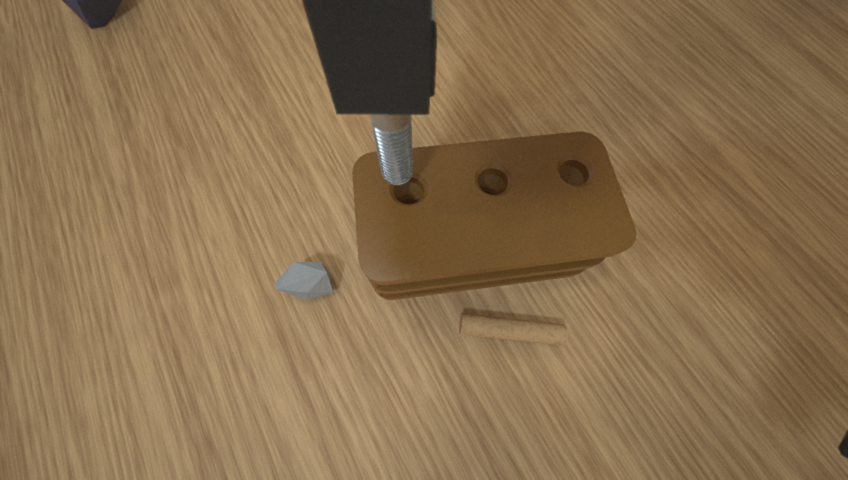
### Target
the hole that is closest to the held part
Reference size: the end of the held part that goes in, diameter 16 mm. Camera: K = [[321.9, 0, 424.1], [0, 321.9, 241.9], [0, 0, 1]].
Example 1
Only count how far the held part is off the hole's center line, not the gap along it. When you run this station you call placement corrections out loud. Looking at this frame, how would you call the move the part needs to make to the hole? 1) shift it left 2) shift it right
2
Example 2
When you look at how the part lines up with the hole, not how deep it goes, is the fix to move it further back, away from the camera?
No
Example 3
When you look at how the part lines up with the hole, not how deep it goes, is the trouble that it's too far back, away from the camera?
Yes
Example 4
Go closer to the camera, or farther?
Closer.
